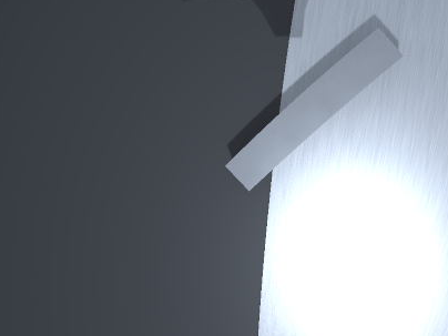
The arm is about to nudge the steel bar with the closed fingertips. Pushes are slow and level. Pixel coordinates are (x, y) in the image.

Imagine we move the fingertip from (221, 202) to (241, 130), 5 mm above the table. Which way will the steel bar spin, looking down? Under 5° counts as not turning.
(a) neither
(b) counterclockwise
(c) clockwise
c
